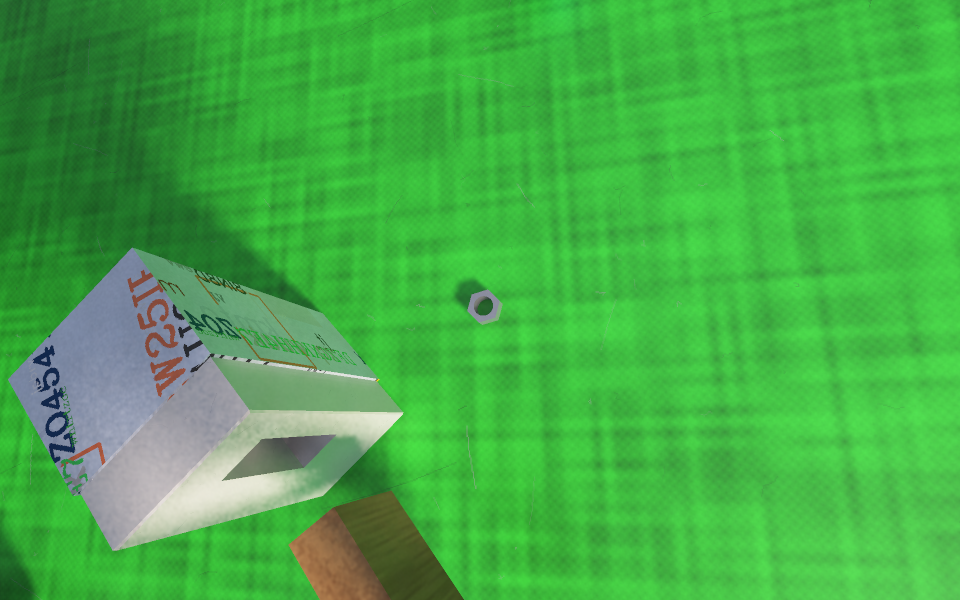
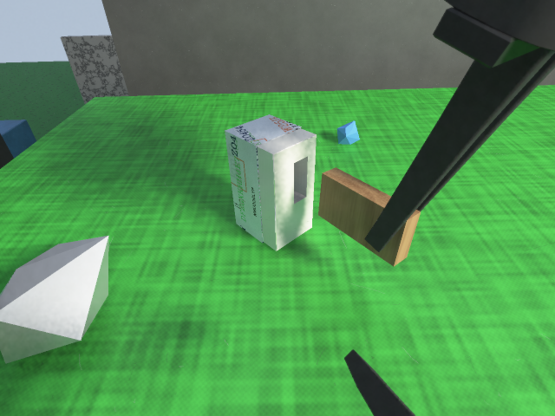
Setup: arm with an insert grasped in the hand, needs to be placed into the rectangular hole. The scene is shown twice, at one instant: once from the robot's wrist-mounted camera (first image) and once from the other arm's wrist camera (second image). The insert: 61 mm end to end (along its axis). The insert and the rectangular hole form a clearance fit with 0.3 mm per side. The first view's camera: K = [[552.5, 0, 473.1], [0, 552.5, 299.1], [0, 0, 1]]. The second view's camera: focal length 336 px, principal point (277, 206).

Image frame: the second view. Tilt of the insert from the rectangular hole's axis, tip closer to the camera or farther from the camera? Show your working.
If it were straight, the insert would be seen about 59° from end-on
It's seen about 55° from end-on
Its back end leans 59 - 55 = 4° closer to the camera, so its tip points farther from the camera
=> farther
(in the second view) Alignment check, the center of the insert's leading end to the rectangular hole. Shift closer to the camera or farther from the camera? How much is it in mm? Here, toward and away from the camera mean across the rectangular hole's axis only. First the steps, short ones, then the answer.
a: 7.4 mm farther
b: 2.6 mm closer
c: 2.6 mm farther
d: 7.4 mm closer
The second view: tip at (326, 191), rectangular hole at (300, 180)
The first view: tip at (346, 514), rectangular hole at (285, 455)
Let g be the gap along the axis, d the offset away from the second view's camera, and s the offset downward in the second view
s ≈ -1.4 mm
In the second view it looks 18.4 mm out along the axis: 0.81 g + 0.58 d = 18.4
In the first view it looks 2.8 mm across the axis (right is positive): 0.97 d - 0.23 s = 2.8
Solving: g = 20.9 mm, d = 2.6 mm
=> b
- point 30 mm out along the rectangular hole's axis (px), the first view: (360, 556)
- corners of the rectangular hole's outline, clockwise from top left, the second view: (294, 162), (307, 156), (306, 196), (293, 204)
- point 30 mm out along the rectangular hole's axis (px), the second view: (335, 198)
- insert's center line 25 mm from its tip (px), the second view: (356, 209)
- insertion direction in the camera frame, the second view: [-0.68, -0.42, 0.60]
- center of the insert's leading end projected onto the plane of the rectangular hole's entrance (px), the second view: (303, 180)
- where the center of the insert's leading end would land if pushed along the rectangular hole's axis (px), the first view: (295, 446)
